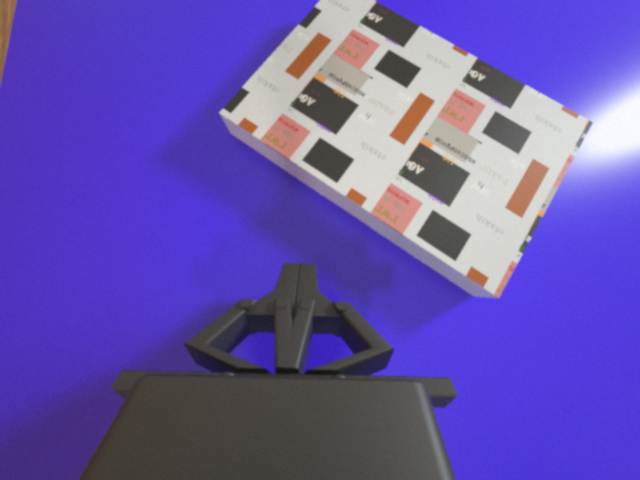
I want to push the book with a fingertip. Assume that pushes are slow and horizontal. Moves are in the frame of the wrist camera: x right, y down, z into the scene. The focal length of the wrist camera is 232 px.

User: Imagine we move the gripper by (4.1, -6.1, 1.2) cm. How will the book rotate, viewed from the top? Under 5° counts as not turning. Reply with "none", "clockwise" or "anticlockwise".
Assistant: none

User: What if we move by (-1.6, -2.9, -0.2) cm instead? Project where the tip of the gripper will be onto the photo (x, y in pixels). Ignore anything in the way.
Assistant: (269, 218)

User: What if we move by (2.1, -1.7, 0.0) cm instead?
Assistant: (338, 241)

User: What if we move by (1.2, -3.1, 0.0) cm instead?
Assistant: (322, 215)

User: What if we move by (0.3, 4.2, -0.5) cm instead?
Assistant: (305, 354)
